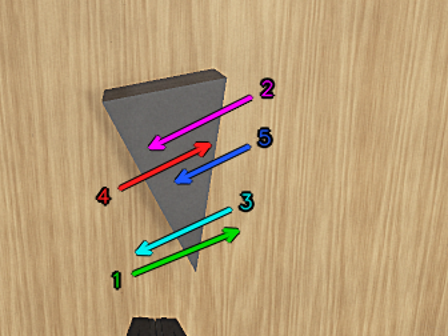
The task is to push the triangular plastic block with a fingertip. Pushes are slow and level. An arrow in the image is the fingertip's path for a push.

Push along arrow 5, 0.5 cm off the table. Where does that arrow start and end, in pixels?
From [248, 146] to [177, 180]

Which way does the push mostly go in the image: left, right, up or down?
left

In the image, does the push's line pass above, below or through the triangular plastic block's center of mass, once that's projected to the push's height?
Below it

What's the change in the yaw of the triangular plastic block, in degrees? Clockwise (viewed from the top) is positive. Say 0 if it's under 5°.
31
